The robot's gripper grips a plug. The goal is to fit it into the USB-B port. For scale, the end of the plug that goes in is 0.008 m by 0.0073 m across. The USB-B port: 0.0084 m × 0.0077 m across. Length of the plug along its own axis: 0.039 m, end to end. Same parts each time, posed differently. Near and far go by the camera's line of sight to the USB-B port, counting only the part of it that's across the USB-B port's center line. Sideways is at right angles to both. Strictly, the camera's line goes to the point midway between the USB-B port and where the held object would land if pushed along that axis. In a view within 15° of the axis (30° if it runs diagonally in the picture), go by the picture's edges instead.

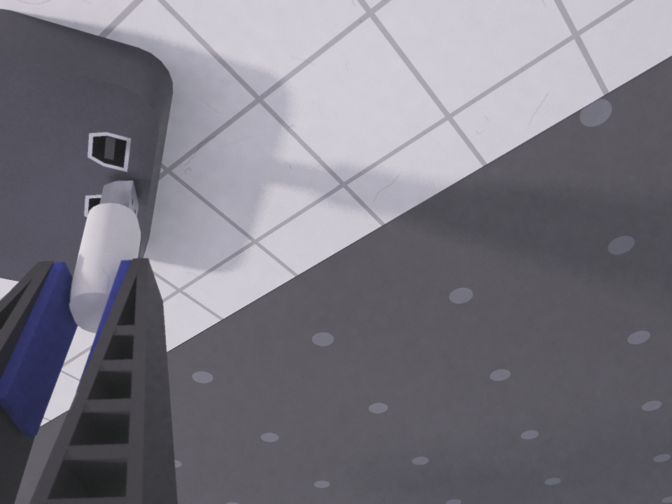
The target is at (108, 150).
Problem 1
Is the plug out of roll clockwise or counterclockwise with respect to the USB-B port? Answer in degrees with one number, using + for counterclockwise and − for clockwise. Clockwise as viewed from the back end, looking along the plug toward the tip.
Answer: 15
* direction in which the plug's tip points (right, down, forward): [-0.13, -0.71, 0.69]

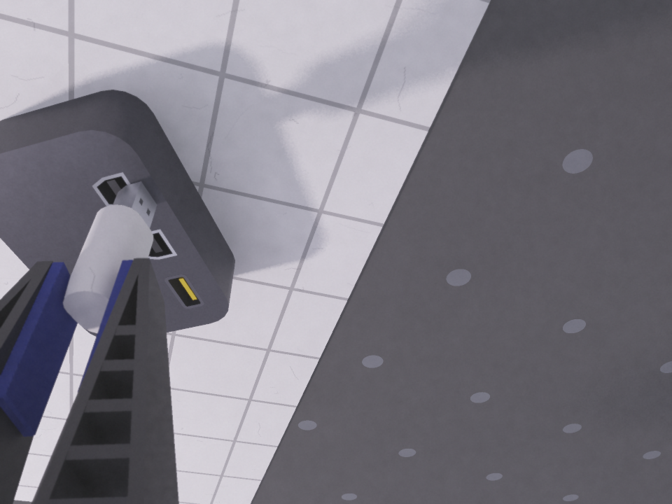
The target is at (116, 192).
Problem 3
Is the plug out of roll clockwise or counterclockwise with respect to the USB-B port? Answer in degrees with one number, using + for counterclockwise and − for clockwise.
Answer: 1
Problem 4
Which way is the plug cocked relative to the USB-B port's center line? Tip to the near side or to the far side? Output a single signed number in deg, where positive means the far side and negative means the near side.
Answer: 0
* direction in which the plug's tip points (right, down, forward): [-0.02, -0.69, 0.72]

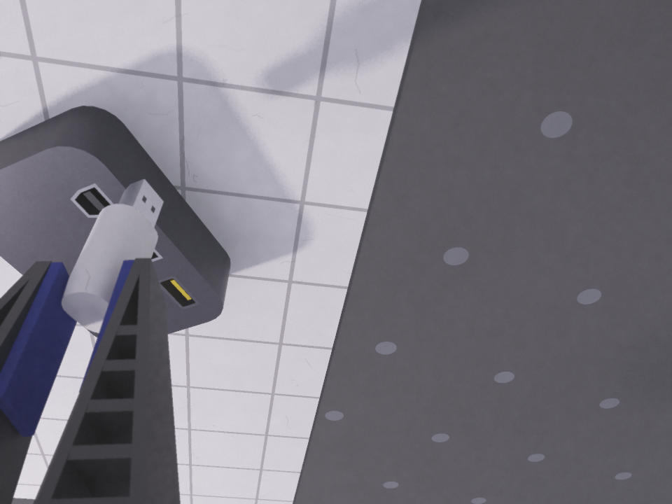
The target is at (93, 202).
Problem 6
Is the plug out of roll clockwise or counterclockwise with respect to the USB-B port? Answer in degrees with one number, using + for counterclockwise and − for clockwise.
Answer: 0
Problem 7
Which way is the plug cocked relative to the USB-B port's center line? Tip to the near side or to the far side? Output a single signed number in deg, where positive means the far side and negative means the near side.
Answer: -2
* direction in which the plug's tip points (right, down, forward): [0.03, -0.71, 0.71]

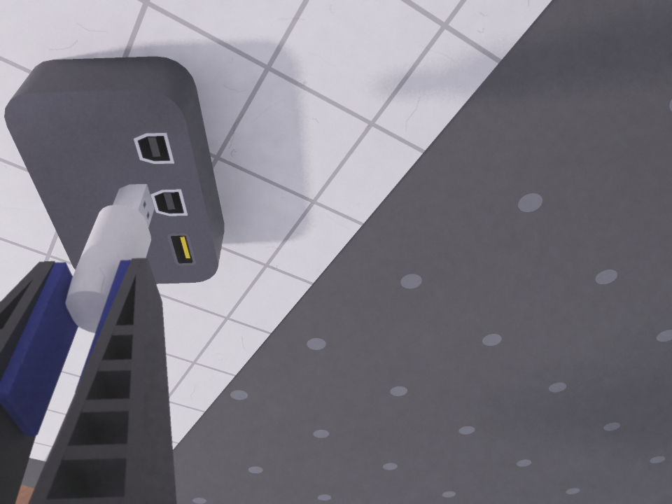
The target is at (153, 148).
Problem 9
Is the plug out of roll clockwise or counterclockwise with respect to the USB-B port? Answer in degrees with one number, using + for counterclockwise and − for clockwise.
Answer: 0
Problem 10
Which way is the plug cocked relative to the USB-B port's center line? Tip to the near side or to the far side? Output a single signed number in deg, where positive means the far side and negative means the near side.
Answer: 0
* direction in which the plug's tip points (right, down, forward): [-0.02, -0.69, 0.72]
